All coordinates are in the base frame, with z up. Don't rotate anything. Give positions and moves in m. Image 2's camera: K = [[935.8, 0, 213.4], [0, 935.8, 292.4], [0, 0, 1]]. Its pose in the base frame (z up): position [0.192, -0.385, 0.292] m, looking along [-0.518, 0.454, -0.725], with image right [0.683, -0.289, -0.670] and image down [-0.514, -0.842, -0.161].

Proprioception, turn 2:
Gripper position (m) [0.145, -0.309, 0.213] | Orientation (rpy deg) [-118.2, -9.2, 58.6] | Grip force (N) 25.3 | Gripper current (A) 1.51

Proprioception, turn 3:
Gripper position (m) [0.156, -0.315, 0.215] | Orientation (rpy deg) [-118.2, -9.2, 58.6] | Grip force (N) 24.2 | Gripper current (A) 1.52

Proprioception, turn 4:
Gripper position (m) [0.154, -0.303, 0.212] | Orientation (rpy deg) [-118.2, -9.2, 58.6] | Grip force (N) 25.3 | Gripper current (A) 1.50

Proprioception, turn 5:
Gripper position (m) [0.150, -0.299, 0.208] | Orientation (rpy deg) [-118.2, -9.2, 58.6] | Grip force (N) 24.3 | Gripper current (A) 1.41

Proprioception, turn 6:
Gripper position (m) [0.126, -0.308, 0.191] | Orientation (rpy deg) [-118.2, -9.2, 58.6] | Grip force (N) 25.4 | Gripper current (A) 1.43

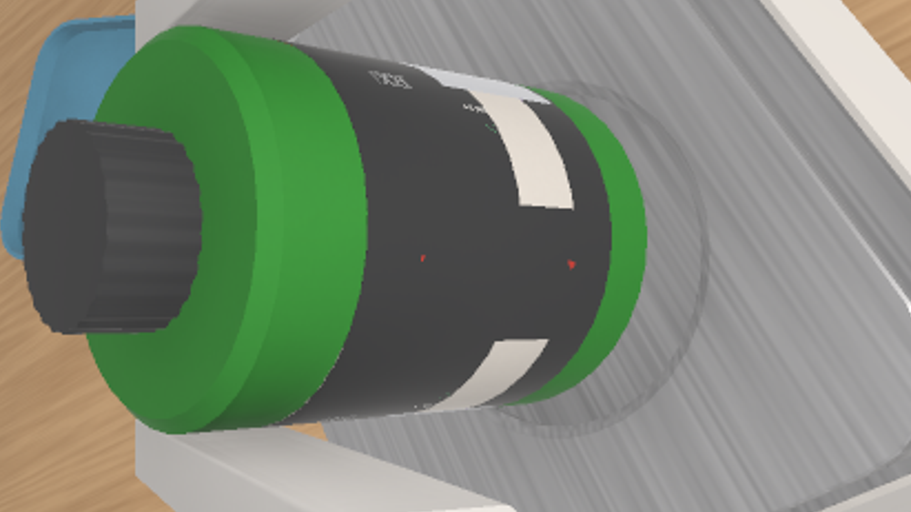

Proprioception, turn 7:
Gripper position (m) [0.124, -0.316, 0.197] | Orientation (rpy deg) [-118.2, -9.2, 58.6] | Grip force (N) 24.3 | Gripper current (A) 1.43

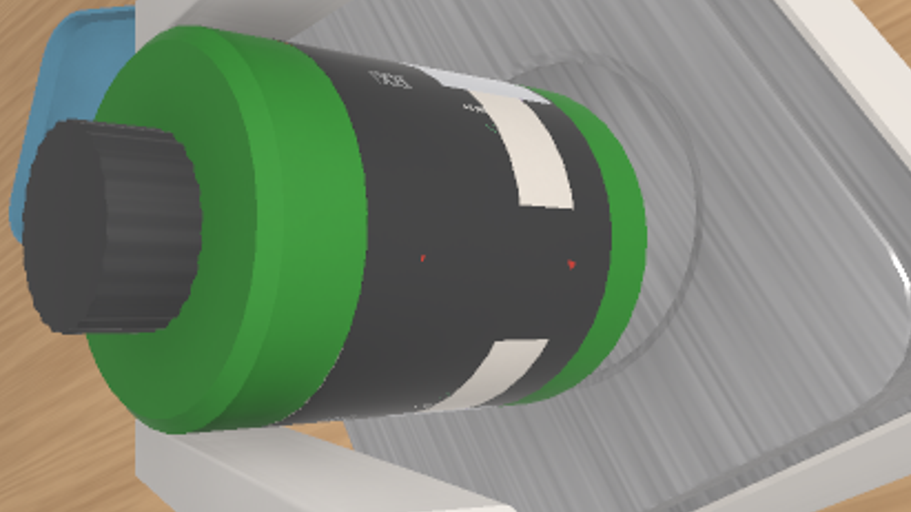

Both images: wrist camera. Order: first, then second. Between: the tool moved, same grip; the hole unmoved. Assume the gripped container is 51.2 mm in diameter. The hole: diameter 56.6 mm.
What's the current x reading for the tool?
0.124
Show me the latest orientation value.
[-118.2, -9.2, 58.6]
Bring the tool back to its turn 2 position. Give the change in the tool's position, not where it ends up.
[0.021, 0.007, 0.016]
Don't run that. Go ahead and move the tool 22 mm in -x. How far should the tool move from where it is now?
[-0.022, 0.000, 0.000]
